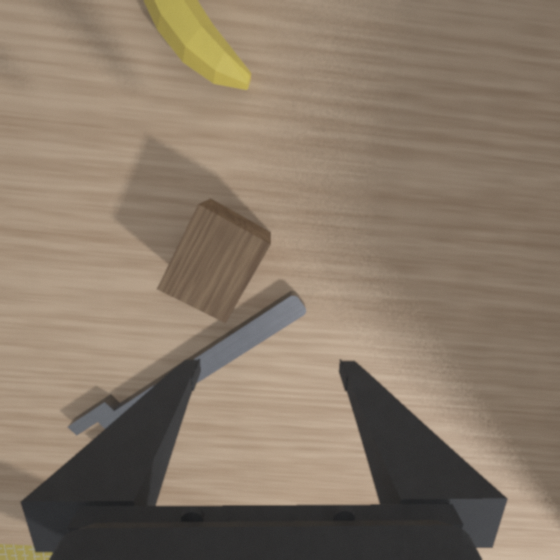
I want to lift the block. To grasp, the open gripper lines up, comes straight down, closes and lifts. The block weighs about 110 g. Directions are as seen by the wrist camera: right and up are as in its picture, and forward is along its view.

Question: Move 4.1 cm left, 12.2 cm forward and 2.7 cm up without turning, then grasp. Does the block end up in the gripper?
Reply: No.

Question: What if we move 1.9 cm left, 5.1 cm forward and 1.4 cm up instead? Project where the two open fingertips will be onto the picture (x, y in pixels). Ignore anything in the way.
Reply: (188, 320) and (292, 321)

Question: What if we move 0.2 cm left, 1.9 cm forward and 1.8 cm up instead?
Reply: (205, 319) and (328, 320)

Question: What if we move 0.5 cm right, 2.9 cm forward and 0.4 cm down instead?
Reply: (222, 358) and (338, 358)

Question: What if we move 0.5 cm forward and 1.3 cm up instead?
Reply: (203, 333) and (337, 334)

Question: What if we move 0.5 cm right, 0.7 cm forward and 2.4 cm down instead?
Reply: (215, 412) and (347, 412)

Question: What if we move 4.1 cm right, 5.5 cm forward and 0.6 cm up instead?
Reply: (288, 333) and (390, 333)

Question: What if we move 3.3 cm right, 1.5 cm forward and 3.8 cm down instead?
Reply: (273, 433) and (398, 433)
